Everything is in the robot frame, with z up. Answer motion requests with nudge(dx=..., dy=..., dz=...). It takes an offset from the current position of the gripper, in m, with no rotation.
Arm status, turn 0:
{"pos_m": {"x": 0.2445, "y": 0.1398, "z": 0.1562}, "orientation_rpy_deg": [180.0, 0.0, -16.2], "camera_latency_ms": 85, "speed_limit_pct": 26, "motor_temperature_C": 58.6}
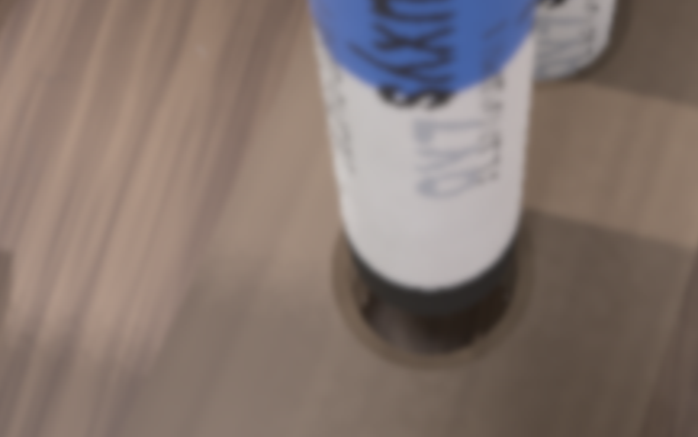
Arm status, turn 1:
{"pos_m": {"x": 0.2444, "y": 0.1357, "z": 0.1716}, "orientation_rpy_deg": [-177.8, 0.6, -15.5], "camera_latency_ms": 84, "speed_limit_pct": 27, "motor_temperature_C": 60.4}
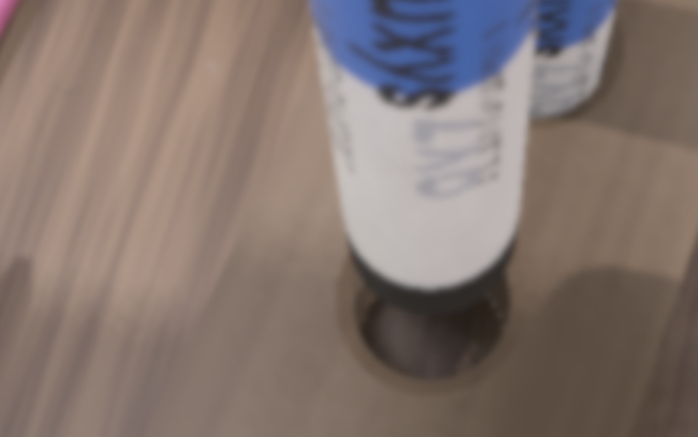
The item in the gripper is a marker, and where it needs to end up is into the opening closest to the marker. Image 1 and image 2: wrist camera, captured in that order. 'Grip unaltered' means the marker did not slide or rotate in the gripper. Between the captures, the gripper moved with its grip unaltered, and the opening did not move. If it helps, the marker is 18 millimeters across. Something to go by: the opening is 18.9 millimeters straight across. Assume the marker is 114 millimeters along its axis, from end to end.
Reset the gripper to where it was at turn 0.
nudge(dx=0.0001, dy=0.0041, dz=-0.0154)
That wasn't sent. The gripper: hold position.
nudge(dx=0.0000, dy=0.0000, dz=0.0000)
